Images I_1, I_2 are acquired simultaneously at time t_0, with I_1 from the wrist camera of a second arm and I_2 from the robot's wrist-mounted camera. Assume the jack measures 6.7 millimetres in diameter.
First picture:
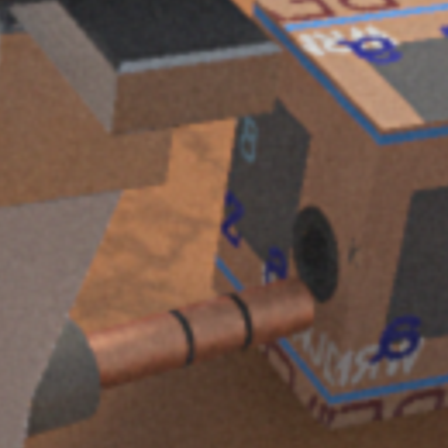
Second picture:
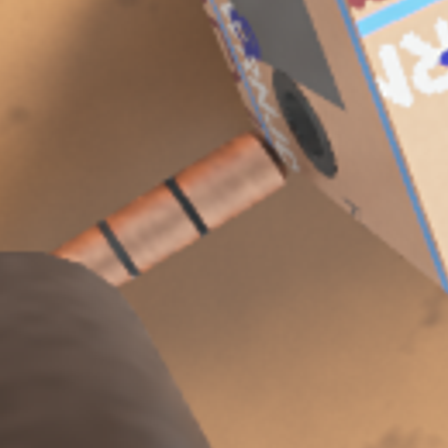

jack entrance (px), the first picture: (315, 254)
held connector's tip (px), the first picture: (304, 302)
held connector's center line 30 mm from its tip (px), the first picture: (72, 368)
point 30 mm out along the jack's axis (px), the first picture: (67, 294)
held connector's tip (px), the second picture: (273, 152)
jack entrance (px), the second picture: (303, 123)
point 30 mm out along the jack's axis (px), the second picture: (0, 265)
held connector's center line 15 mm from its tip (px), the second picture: (136, 237)
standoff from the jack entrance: 2.4 mm
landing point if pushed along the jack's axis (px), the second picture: (297, 141)
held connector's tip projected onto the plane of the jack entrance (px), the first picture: (323, 299)

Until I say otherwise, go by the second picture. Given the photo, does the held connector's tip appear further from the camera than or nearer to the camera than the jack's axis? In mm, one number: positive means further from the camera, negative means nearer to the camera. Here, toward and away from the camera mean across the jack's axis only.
5.0

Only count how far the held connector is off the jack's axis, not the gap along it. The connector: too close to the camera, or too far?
Too far

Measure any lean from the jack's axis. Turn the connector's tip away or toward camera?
away

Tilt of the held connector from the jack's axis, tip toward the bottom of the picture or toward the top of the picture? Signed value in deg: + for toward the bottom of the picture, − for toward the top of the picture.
-7.0

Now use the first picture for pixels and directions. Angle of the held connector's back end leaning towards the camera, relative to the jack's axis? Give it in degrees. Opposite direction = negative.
6.1

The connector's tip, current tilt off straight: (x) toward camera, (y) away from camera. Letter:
y
